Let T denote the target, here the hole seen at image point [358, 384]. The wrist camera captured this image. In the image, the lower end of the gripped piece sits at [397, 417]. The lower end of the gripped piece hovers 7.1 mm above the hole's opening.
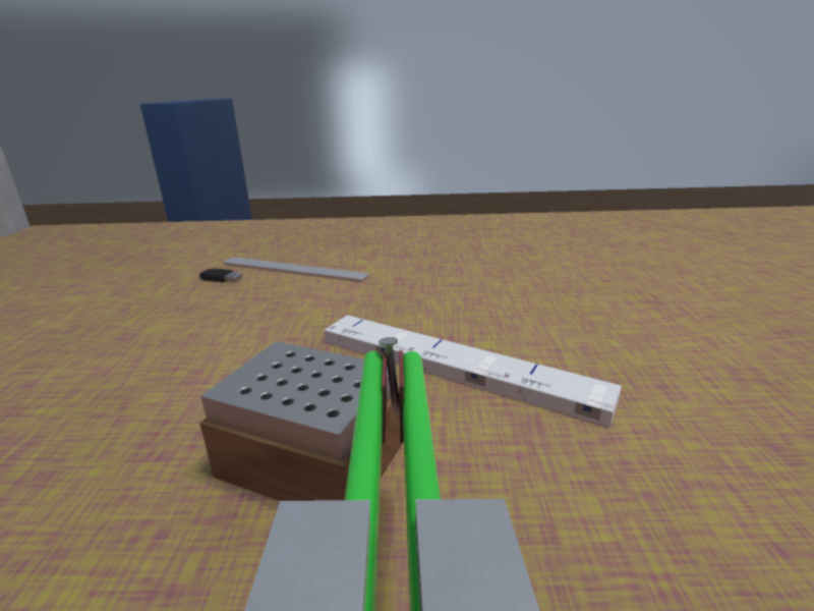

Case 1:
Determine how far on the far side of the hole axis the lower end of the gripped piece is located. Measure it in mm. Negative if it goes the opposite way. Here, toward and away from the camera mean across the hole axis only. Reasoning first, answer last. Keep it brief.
Lower end at [397, 417], hole at [358, 384]
Gap along the axis ≈ 7.1 mm
Pushed straight in, it lands at [398, 433]
Its miss has a component of 51.6 px towards the camera
Scale that way ≈ 1.47 px/mm
Offset = 51.6 / 1.47 = 35.1 mm
Answer: -35.1

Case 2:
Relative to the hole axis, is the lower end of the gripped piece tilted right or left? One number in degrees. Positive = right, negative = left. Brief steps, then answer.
Lower end at [397, 417]
30 mm back along its center line: [388, 343]
If it were straight, that would be at [394, 347]
The difference has a component of 5.2 px left
At about 2.85 px/mm, that's 5.2 / 2.85 = 1.8 mm
Its top leans asin(1.8 / 30) = 3° that way, so its lower end points right
Answer: +3

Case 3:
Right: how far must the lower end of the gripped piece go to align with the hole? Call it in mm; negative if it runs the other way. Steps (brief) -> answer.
Lower end at [397, 417], hole at [358, 384]
Gap along the axis ≈ 7.1 mm
Pushed straight in, it lands at [398, 433]
Its miss has a component of 35.7 px right
Scale that way ≈ 2.44 px/mm
Offset = 35.7 / 2.44 = 14.6 mm
Answer: -14.6

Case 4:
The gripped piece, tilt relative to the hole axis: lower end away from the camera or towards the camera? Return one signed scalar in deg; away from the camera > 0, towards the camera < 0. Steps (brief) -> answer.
Lower end at [397, 417]
30 mm back along its center line: [388, 343]
If it were straight, that would be at [394, 347]
The difference has a component of 6.0 px away from the camera
At about 1.41 px/mm, that's 6.0 / 1.41 = 4.3 mm
Its top leans asin(4.3 / 30) = 8° that way, so its lower end points towards the camera
Answer: -8
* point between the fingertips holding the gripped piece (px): [392, 375]
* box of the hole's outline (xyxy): [353, 381, 364, 387]
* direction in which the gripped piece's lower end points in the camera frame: [0.10, 0.95, 0.29]
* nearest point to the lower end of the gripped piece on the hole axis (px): [357, 370]
